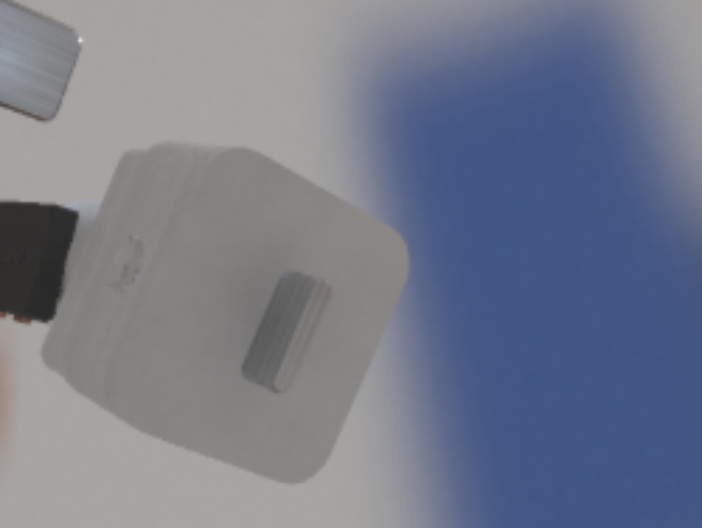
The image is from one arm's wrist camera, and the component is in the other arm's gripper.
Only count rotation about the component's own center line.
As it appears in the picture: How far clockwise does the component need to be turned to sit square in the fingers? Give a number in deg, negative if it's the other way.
-7
